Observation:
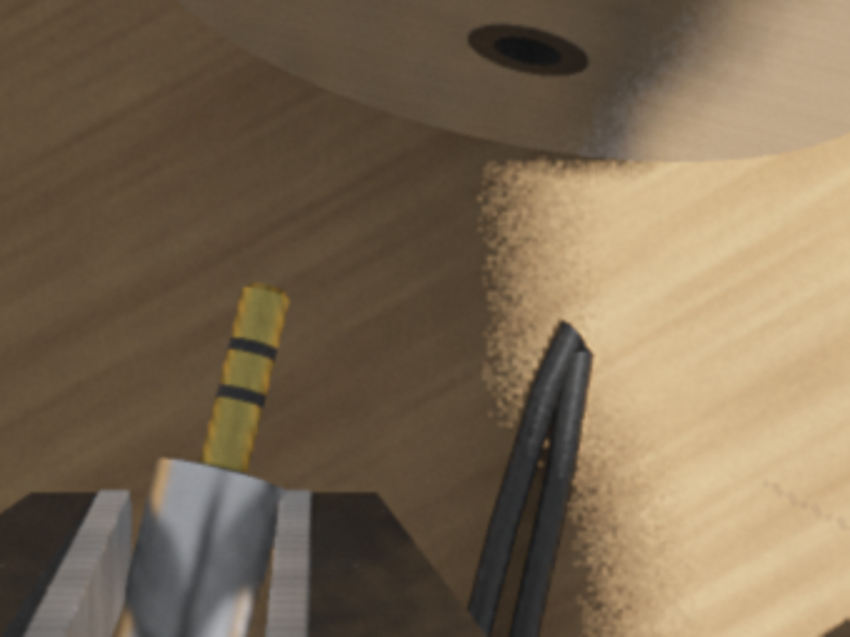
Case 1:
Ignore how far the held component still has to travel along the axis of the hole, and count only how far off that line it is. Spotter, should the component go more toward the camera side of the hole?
Yes
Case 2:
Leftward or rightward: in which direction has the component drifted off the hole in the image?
Leftward
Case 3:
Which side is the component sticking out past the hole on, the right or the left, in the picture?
left
